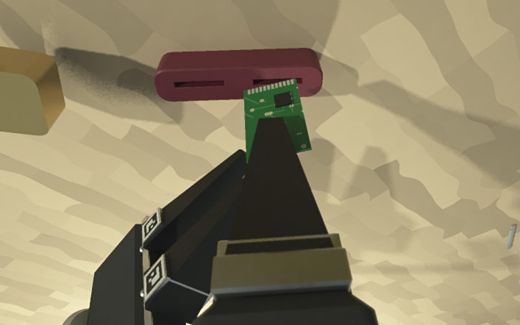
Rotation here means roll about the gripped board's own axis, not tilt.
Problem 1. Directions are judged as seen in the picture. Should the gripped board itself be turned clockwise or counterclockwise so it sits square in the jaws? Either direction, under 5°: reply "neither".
Clockwise
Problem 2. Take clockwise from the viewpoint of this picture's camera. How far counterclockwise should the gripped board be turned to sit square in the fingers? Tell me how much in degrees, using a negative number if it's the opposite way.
-11
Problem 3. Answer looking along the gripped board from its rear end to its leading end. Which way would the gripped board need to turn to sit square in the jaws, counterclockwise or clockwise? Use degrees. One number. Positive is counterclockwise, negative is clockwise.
-11
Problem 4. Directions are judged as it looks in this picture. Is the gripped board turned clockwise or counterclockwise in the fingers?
Counterclockwise
